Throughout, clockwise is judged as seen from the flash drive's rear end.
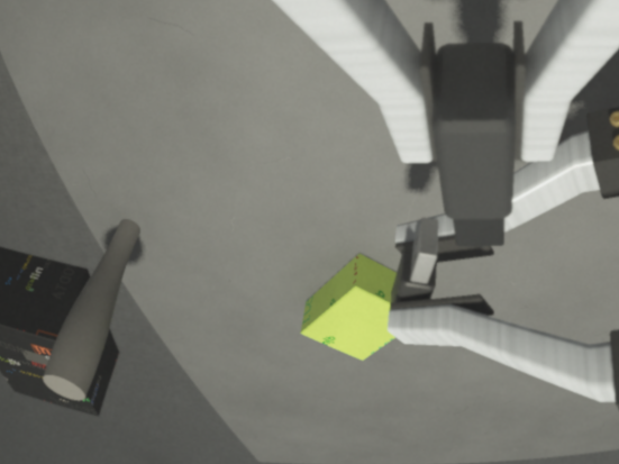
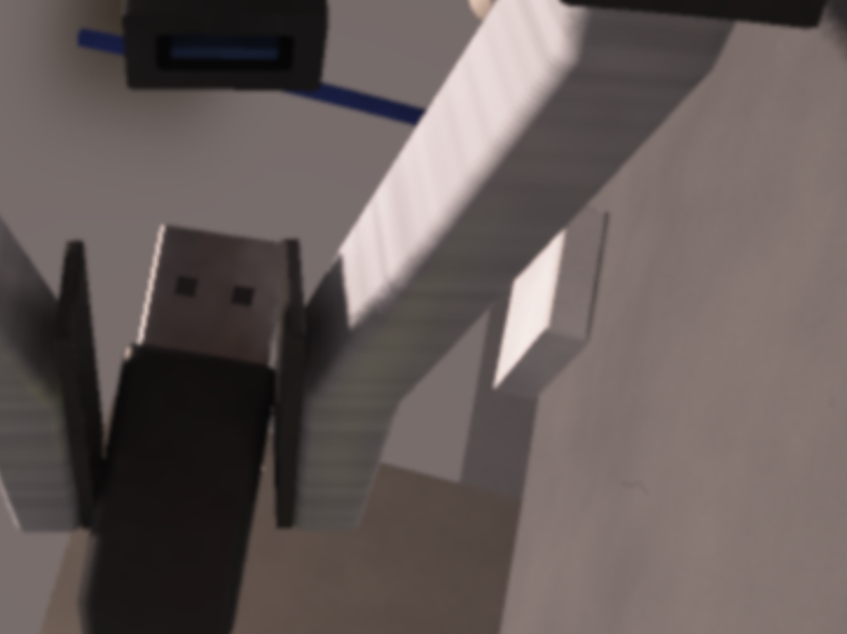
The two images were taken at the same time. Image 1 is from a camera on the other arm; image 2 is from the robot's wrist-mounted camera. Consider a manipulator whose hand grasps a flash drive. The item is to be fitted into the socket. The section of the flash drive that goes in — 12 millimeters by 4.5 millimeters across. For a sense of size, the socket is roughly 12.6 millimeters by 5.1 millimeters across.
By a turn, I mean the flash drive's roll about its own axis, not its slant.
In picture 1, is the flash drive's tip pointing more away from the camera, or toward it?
Toward
